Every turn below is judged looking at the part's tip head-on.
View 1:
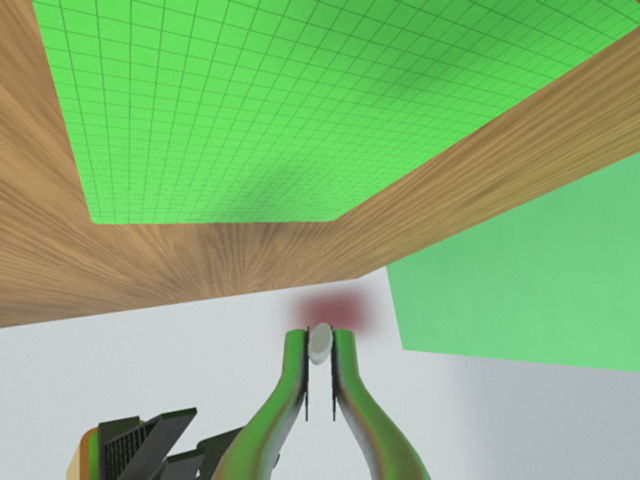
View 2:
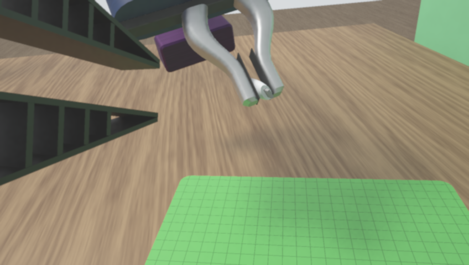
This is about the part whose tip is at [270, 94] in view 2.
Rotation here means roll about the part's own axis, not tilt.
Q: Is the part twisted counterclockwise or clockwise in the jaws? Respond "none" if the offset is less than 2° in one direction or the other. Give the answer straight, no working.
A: Counterclockwise
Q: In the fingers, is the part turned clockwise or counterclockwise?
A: Counterclockwise
